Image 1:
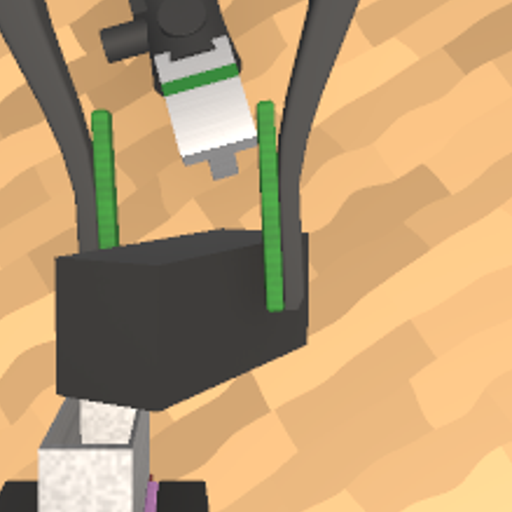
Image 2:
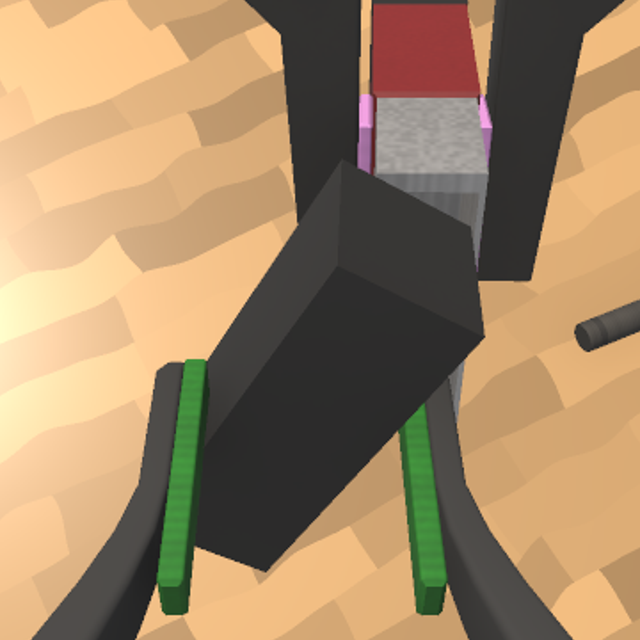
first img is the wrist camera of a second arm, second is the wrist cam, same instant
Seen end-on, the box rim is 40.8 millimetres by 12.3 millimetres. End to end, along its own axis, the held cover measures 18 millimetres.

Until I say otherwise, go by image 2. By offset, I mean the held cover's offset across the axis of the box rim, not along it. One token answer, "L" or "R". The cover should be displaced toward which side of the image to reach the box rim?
R
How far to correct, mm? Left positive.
-14 mm
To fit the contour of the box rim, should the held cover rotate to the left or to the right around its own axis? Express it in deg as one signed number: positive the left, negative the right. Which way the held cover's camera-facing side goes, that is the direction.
30
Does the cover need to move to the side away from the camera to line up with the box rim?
Yes
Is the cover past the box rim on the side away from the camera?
No
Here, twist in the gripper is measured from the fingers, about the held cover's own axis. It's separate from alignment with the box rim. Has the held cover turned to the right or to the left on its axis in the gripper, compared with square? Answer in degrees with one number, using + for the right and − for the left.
29
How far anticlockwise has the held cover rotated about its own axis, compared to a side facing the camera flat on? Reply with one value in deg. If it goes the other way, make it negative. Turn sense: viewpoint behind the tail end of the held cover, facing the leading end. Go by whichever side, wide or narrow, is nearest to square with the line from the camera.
-26
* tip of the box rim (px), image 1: [101, 406]
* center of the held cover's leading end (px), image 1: [195, 368]
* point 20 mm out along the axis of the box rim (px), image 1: [100, 274]
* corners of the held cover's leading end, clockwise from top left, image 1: [56, 396], [221, 335], [307, 345], [158, 413]
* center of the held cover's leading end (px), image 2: [304, 330]
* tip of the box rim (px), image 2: [421, 315]
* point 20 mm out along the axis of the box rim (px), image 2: [427, 431]
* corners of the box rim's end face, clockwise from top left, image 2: [377, 172], [488, 173], [456, 428], [368, 426]
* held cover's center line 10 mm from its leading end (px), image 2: [300, 388]
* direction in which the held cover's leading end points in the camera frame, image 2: [0.05, -0.69, 0.72]
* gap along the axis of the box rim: 7 mm
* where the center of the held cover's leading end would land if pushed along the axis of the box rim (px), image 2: [307, 296]
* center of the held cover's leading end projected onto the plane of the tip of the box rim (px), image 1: [195, 411]
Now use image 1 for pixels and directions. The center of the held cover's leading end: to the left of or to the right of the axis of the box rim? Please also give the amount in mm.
14 mm right
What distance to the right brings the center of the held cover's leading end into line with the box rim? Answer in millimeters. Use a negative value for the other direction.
-14
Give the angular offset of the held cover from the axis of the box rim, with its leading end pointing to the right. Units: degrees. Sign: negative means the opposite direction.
0
